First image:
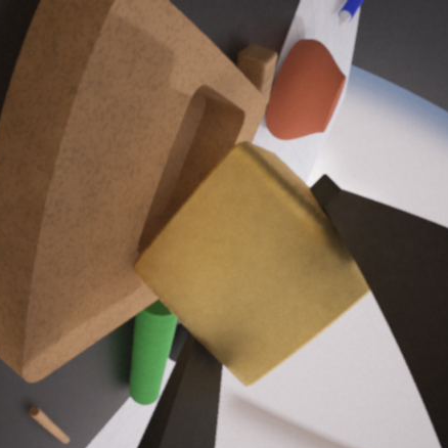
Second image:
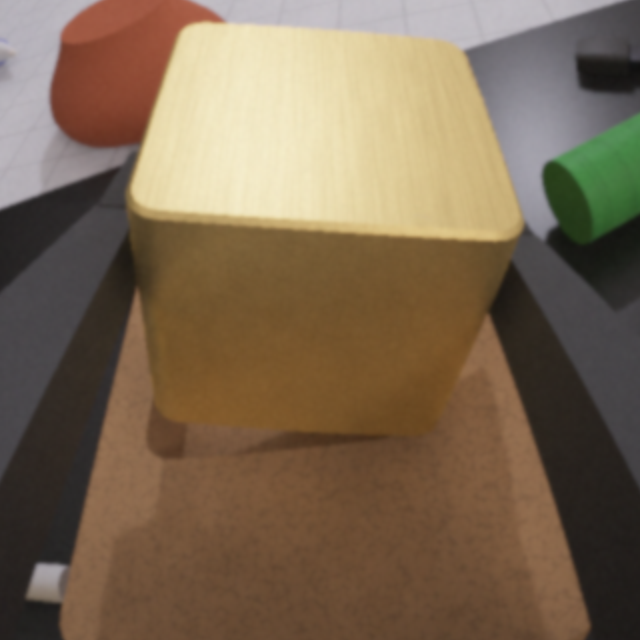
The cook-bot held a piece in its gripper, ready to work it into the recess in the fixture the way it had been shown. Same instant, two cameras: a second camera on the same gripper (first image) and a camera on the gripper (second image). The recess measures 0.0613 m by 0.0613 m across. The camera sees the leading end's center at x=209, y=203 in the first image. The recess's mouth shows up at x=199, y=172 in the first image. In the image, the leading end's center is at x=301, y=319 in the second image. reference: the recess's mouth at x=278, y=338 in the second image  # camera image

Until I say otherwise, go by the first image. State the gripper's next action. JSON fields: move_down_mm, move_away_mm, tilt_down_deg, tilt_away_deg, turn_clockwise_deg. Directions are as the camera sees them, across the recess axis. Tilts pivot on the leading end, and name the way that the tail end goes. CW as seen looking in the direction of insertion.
{"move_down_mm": -8.9, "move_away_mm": 2.1, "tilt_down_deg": -20, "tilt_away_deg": -3, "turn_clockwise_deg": 0}
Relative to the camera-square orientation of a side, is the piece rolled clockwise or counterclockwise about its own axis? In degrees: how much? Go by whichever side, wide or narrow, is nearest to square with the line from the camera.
counterclockwise, 17.2°
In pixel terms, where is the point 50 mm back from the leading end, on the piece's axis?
x=303, y=298
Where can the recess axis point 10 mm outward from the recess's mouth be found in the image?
x=221, y=182
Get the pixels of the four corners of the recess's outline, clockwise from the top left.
x=198, y=79, x=248, y=113, x=199, y=231, x=133, y=259
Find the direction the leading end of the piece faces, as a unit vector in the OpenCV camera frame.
[-0.70, -0.71, 0.08]
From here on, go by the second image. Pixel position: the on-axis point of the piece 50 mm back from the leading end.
x=323, y=136
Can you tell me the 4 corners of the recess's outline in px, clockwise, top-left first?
x=178, y=266, x=395, y=226, x=416, y=433, x=140, y=460
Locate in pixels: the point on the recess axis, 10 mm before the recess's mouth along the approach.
x=265, y=312
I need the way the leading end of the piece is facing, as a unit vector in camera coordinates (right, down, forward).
[0.00, 0.76, 0.65]
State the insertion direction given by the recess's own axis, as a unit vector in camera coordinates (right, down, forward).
[0.33, 0.74, 0.58]
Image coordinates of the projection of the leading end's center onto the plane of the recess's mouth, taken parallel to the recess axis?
x=312, y=345
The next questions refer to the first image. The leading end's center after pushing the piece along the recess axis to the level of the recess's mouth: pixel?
x=187, y=192
